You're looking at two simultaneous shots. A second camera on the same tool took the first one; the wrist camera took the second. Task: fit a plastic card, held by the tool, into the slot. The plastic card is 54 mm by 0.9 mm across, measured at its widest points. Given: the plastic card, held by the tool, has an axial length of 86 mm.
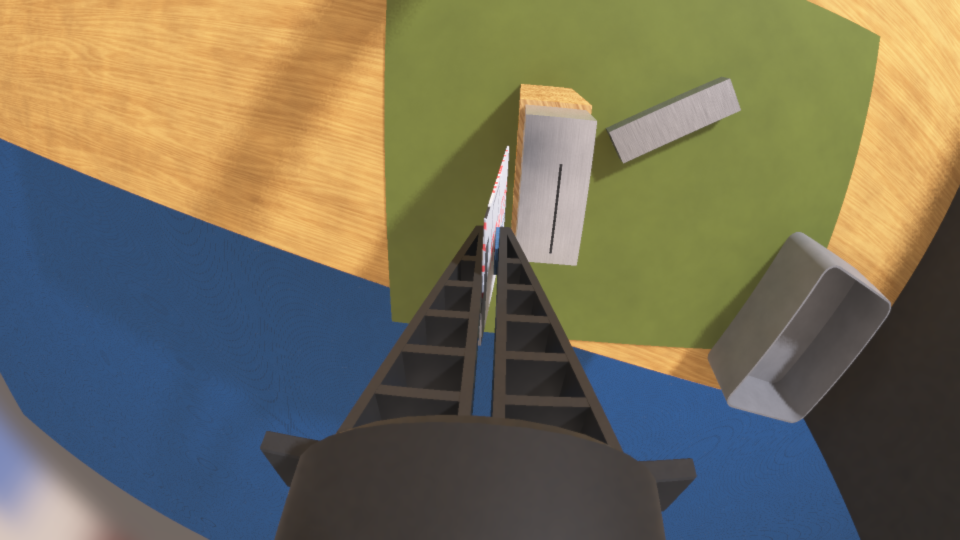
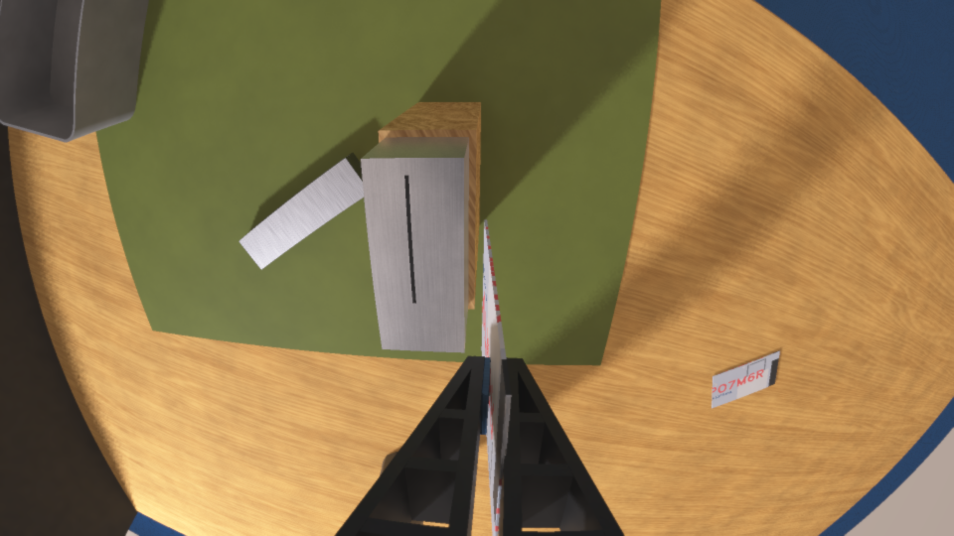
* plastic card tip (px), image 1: [505, 195]
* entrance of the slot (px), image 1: [555, 210]
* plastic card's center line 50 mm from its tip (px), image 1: [494, 240]
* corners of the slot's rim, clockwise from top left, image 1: [559, 165], [562, 165], [551, 252], [549, 252]
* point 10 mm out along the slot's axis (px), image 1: [557, 217]
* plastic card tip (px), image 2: [484, 289]
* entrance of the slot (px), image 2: [410, 243]
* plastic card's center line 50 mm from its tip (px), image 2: [491, 378]
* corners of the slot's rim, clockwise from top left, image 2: [404, 177], [408, 177], [416, 301], [412, 301]
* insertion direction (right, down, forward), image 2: [0.03, -0.47, 0.88]
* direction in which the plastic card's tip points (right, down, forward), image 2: [-0.03, -0.43, 0.90]
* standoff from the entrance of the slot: 13.6 mm
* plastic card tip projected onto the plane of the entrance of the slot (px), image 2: [484, 271]
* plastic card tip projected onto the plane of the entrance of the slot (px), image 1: [506, 187]
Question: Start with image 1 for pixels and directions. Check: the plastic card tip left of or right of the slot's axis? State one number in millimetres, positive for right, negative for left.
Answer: -27.0
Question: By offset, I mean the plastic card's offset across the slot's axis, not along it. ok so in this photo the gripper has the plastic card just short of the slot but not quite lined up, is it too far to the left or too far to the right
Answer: too far to the left
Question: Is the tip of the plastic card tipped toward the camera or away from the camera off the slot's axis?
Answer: toward
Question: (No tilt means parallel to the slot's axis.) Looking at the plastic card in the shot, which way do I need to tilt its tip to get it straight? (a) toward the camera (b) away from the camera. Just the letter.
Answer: b
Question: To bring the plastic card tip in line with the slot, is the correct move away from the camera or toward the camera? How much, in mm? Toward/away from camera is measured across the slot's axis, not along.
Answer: away, 15.2 mm
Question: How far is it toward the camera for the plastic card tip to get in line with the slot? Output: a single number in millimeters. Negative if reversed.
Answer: -15.2
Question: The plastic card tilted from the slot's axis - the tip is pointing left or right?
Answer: right
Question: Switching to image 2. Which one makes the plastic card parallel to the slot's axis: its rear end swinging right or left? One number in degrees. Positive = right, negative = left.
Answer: -2
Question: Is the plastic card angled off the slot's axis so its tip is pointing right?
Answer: no
